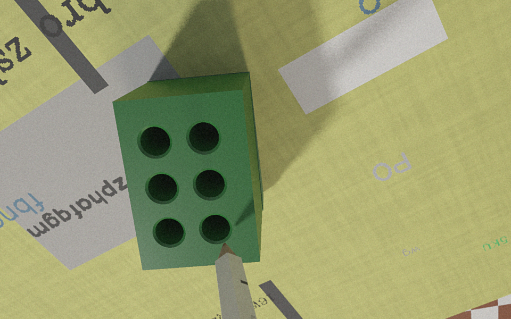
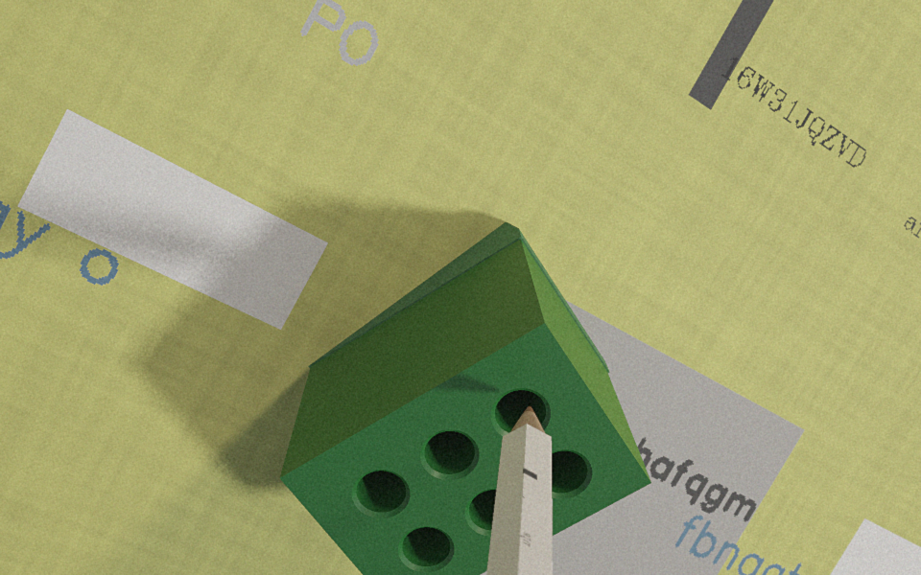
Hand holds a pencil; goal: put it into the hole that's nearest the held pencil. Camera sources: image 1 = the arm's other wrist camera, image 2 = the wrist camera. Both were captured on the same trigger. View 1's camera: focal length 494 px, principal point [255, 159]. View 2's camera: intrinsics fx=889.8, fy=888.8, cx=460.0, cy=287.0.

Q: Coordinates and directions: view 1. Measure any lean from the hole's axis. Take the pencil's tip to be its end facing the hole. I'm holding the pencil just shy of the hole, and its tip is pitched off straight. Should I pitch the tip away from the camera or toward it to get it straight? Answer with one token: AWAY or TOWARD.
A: TOWARD
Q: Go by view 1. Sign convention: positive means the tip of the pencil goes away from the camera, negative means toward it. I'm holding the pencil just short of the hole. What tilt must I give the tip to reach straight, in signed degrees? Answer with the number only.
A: -5
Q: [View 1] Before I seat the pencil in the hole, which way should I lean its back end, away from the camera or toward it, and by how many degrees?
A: Away from the camera, by 5 degrees.
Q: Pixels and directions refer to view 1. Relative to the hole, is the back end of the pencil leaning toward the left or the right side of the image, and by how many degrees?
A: Toward the right side, 8 degrees
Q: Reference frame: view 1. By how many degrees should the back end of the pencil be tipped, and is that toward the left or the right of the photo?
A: 8°, toward the left.
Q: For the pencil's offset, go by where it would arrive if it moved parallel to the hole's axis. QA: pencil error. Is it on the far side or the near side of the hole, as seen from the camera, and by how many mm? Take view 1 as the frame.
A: Far side, 2.0 mm
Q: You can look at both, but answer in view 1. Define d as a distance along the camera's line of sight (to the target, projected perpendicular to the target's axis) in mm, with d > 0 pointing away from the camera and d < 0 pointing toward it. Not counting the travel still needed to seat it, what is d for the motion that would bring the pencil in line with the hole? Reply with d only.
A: -2.0
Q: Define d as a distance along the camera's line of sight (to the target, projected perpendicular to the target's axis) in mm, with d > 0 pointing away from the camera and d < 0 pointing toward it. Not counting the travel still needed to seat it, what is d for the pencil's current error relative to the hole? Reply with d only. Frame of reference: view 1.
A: 2.0
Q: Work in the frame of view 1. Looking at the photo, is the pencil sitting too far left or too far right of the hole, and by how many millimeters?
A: Too far right, 4.1 mm
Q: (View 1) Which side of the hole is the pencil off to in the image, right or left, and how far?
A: Right, 4.1 mm
